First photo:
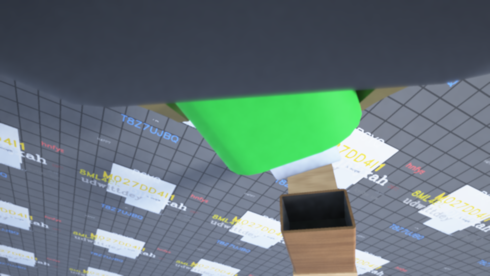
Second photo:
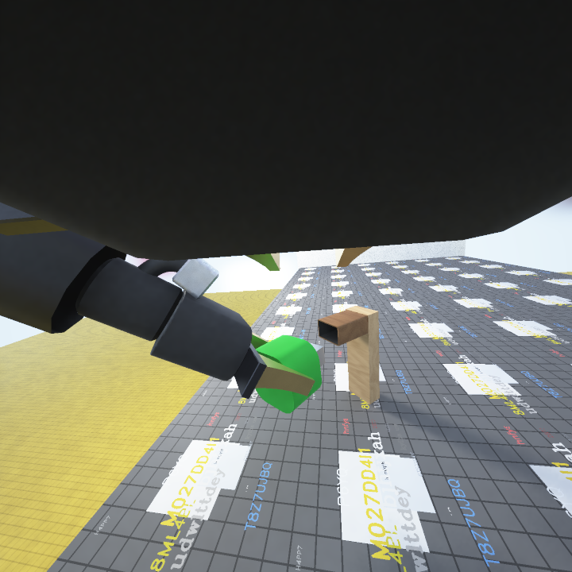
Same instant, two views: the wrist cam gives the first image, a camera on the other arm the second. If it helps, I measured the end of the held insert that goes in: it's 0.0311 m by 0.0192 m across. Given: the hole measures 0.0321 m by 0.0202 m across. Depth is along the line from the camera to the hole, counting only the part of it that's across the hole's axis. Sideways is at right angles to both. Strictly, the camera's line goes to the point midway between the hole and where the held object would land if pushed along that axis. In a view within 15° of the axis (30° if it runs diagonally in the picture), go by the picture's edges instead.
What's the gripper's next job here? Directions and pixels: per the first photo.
Swing the held insert's back end 13.7° right, pivoting on its leading end. Twist it 2.5° clockwise, as seen from its back end. Move the held insert 15.3 mm toward the camera. Then push it straight in.
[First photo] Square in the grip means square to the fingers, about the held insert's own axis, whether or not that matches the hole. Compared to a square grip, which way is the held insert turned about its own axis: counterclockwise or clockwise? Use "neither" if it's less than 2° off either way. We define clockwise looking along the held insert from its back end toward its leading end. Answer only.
neither
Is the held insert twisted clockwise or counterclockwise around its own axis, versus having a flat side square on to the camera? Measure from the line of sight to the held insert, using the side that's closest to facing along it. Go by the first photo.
Clockwise
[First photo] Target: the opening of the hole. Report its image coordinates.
(314, 210)
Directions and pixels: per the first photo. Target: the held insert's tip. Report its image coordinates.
(305, 157)
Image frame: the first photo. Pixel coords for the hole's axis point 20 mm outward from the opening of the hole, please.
(310, 185)
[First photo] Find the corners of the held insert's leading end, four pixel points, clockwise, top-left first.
(277, 154), (331, 134), (340, 160), (279, 180)
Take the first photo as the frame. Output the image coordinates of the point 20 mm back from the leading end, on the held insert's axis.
(290, 128)
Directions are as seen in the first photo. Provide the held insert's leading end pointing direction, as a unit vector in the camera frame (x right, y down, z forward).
[0.48, 0.68, 0.55]
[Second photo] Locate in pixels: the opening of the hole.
(327, 332)
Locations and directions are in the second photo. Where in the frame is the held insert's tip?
(313, 351)
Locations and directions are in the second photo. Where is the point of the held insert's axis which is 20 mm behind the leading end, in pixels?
(301, 359)
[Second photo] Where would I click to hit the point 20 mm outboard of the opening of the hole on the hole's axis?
(314, 337)
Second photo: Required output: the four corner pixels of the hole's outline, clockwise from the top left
(318, 320), (337, 327), (338, 345), (319, 336)
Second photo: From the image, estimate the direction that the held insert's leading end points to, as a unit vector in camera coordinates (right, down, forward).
[0.69, -0.24, 0.68]
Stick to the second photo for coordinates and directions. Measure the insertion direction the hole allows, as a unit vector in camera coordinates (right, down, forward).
[0.84, -0.20, 0.50]
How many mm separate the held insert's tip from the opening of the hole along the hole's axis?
22.6 mm
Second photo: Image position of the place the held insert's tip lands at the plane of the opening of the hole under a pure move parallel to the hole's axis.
(328, 344)
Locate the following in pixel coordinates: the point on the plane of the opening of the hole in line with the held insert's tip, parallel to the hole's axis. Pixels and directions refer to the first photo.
(310, 185)
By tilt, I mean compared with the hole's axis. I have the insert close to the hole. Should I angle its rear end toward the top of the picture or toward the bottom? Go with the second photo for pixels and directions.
Top
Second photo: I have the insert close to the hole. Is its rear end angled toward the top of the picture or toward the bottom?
Bottom
